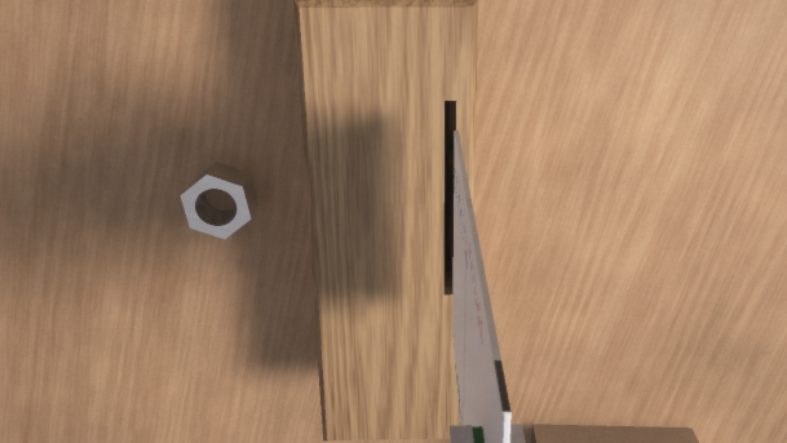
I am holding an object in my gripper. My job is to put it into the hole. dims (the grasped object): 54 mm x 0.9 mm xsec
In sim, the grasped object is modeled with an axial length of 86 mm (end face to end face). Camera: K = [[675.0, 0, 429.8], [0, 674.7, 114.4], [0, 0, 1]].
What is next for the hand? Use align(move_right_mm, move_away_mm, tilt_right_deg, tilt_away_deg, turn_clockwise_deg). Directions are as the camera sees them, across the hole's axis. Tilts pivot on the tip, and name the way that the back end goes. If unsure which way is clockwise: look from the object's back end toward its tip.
align(-0.4, -0.7, 0, 0, 0)

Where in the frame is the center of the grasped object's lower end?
(455, 236)

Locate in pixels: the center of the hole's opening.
(449, 202)

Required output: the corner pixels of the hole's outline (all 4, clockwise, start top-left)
(444, 100), (456, 100), (454, 294), (443, 294)

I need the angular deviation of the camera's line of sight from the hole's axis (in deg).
26°

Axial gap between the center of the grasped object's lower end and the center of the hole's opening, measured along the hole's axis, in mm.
17 mm

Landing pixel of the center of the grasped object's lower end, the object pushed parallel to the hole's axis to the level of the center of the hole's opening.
(451, 204)

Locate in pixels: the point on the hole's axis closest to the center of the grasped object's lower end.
(453, 234)

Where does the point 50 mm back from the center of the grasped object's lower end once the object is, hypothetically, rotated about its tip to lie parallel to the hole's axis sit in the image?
(472, 383)

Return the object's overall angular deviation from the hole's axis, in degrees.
0°
